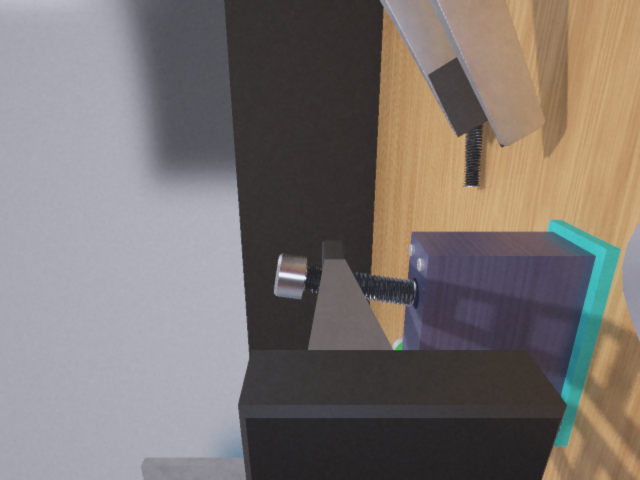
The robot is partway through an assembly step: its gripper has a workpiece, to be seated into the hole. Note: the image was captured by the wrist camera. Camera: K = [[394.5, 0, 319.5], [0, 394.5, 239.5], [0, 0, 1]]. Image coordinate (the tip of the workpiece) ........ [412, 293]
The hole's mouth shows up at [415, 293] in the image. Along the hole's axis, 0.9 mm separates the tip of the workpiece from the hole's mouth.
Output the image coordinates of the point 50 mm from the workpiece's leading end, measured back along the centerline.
[277, 274]
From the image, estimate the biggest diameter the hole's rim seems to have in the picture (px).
31 px
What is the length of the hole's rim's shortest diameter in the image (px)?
7 px
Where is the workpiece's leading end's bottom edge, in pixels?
[411, 306]
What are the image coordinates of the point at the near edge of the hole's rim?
[418, 293]
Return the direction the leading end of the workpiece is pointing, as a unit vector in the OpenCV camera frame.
[0.99, 0.15, 0.06]
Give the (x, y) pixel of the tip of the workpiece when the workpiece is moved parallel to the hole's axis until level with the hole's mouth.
[415, 293]
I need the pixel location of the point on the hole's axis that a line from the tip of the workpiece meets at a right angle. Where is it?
[412, 293]
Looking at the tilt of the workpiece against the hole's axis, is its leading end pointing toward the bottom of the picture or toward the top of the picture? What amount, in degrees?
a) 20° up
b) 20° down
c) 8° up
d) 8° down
d
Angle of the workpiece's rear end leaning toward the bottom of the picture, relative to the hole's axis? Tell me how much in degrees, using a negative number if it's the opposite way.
-8
